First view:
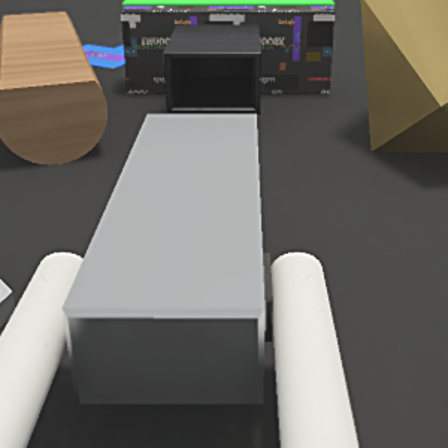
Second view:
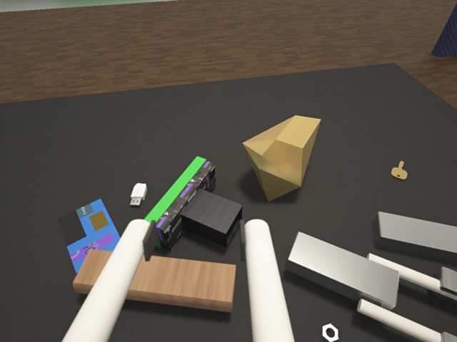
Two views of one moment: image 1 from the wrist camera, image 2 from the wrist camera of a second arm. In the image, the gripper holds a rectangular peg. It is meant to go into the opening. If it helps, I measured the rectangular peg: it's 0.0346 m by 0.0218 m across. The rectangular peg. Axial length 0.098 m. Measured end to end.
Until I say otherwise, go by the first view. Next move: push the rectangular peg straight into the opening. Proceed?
Yes. It's lined up and straight, so push it straight in.
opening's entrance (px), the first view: (212, 84)
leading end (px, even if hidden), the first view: (203, 144)
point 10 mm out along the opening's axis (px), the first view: (211, 91)
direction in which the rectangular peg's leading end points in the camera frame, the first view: [0.00, -0.40, 0.92]
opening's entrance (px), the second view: (234, 226)
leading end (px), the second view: (291, 249)
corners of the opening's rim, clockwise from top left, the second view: (241, 208), (241, 219), (227, 243), (227, 233)
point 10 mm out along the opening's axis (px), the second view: (242, 229)
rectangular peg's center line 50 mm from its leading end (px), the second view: (340, 270)
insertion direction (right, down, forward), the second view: [-0.89, -0.32, 0.32]
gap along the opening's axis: 65 mm
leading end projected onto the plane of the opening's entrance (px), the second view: (234, 226)
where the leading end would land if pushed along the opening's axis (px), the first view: (212, 84)
